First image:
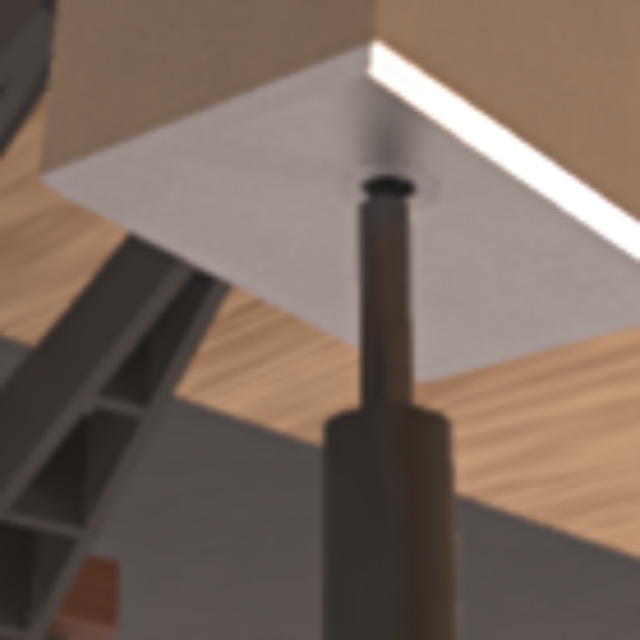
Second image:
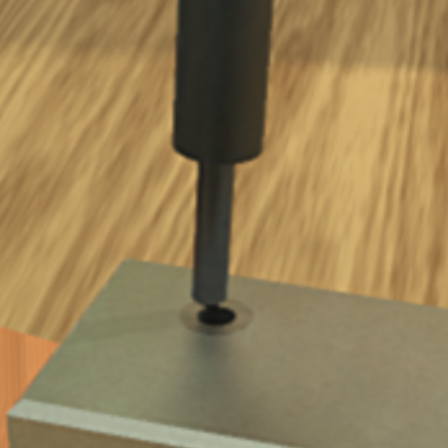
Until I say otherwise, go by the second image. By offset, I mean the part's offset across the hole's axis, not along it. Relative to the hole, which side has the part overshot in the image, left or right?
Left

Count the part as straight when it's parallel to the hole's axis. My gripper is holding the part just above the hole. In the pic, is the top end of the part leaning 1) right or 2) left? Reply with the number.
1
